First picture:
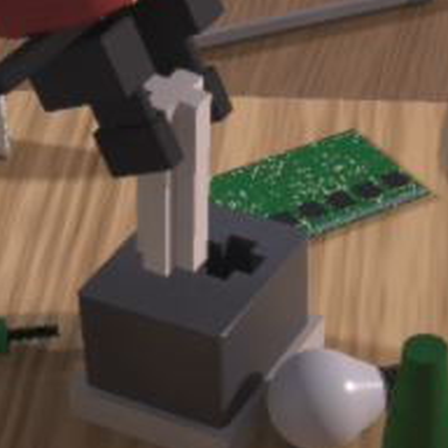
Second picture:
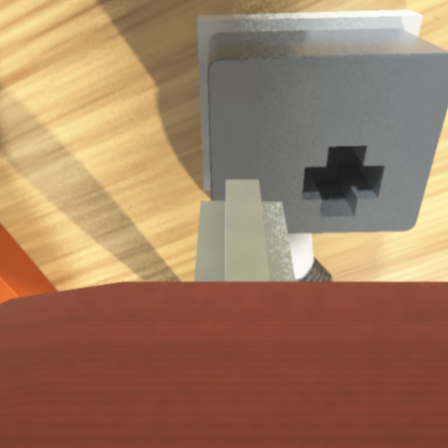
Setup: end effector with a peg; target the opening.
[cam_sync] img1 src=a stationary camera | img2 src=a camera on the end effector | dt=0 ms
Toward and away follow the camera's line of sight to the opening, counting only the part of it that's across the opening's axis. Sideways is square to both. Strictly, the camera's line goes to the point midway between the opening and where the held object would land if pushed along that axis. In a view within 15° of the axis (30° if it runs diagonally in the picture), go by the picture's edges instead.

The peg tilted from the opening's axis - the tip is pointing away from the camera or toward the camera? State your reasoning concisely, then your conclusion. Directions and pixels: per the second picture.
If it were straight, the peg would be seen about 31° from end-on
It's seen about 35° from end-on
Its tail end leans 35 - 31 = 4° away from the camera, so its tip points toward the camera
So: toward
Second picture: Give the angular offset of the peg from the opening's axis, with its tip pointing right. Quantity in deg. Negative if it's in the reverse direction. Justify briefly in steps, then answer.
Tip at (240, 214)
20 mm back along its center line: (242, 262)
If it were straight, that would be at (244, 257)
The difference has a component of 4.0 px left
At about 4.12 px/mm, that's 4.0 / 4.12 = 1.0 mm
Its tail end leans asin(1.0 / 20) = 3° that way, so its tip points right
So: +3
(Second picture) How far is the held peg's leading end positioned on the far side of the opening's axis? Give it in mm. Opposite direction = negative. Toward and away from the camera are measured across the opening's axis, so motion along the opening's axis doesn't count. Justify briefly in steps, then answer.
The second picture: tip at (240, 214), opening at (342, 183)
The first picture: tip at (171, 254), opening at (228, 257)
Let g be the gap along the axis, d the offset away from the second picture's camera, and s the offset to the right in the second picture
s ≈ -31.0 mm
In the second picture it looks -5.3 mm out along the axis: 0.51 g + 0.84 d + 0.17 s = -5.3
In the first picture it looks 1.7 mm out along the axis: 0.8 g - 0.1 d + 0.59 s = 1.7
Solving: g = 23.2 mm, d = -14.1 mm
So: -14.1
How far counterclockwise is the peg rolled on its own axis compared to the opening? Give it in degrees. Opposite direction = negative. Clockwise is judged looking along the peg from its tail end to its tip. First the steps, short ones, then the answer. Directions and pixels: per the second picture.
Across its tip, its midline runs from (200, 213) to (280, 214)
Matched to the opening, that would run from (200, 214) to (280, 214)
So it's rolled about 1° clockwise
So: -1
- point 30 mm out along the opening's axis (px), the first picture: (225, 186)
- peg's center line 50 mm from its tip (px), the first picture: (172, 131)
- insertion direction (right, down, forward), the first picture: [0.03, 0.77, 0.64]
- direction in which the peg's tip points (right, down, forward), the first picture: [-0.03, 0.73, 0.68]
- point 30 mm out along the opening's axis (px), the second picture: (369, 234)
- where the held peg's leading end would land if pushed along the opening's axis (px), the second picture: (237, 177)
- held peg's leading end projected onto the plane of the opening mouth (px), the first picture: (175, 307)
